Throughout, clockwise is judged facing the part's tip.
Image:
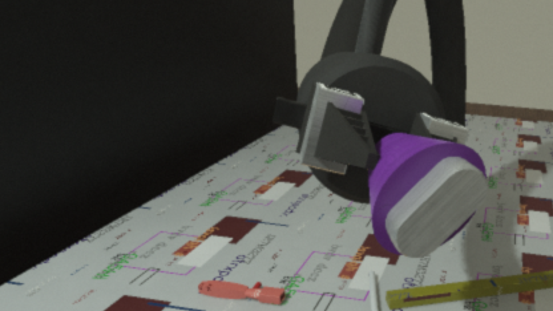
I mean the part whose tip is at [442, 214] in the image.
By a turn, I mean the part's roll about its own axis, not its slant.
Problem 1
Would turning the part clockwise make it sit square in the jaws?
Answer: no

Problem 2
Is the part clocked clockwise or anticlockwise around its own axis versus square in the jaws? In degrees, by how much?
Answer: clockwise, 30.1 deg
